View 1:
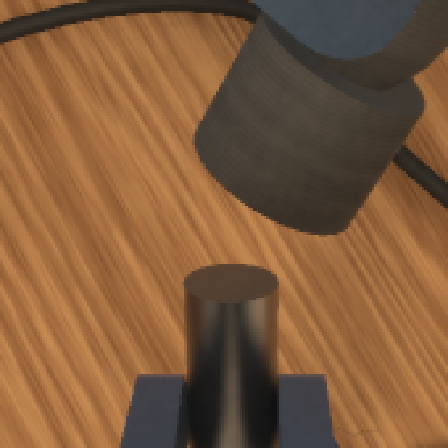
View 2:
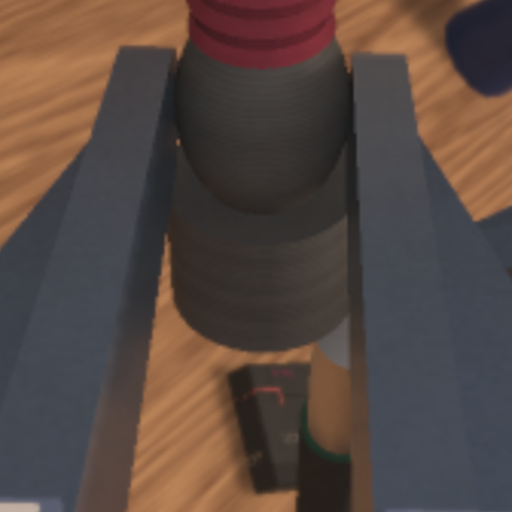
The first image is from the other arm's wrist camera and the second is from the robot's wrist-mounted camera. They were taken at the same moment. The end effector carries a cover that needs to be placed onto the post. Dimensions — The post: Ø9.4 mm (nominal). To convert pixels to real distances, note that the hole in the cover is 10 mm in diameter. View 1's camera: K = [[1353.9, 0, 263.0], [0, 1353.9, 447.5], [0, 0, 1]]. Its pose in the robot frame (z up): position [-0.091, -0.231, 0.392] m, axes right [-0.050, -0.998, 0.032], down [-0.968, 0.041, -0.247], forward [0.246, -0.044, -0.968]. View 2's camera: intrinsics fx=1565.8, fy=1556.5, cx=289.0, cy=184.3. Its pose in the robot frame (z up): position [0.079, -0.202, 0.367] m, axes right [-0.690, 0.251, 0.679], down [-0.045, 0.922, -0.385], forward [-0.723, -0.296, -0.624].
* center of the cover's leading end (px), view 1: (272, 179)
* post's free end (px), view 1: (231, 282)
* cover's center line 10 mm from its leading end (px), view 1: (321, 97)
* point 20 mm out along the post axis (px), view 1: (228, 80)
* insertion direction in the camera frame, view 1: [0.00, 0.85, 0.52]
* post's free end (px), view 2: (359, 325)
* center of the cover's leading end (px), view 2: (264, 286)
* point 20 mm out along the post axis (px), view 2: (368, 274)
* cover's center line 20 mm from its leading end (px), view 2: (262, 131)
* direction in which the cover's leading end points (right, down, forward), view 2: [0.00, 0.74, 0.67]
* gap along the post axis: 7 mm
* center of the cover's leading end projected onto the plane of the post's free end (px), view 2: (265, 304)
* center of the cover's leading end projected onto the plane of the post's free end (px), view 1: (272, 246)

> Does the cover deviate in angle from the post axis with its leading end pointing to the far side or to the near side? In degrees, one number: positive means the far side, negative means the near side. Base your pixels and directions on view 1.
6.7

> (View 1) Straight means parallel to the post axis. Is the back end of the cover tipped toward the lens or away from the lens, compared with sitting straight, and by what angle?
Toward the lens, 6.7°

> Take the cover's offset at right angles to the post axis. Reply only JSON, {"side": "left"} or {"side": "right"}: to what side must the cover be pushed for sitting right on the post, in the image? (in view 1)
{"side": "left"}

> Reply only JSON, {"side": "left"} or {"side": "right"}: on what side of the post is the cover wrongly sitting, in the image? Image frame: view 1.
{"side": "right"}

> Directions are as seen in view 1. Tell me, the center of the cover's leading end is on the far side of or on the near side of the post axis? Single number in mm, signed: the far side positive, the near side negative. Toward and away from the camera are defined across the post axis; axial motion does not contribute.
9

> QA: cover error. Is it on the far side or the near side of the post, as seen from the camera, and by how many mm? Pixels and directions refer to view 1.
Far side, 9 mm

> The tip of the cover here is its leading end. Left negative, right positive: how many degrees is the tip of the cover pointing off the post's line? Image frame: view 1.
-28.6°
